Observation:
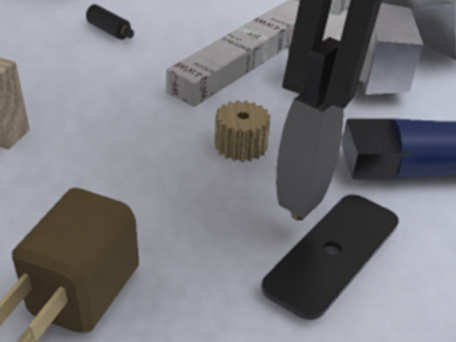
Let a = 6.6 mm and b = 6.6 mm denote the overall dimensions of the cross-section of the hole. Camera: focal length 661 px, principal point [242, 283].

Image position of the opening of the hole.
[332, 247]

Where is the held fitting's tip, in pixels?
[298, 215]

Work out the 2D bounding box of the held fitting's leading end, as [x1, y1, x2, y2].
[290, 210, 306, 220]

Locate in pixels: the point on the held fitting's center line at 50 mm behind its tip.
[317, 99]

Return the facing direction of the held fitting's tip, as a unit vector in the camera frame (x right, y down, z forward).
[-0.06, 0.67, 0.74]

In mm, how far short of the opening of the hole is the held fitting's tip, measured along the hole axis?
4.4 mm

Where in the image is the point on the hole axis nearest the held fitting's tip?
[334, 238]

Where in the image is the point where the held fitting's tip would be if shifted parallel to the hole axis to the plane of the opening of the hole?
[296, 224]

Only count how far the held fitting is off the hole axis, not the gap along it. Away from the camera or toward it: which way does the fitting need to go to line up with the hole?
toward

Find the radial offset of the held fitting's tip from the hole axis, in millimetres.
17.3 mm
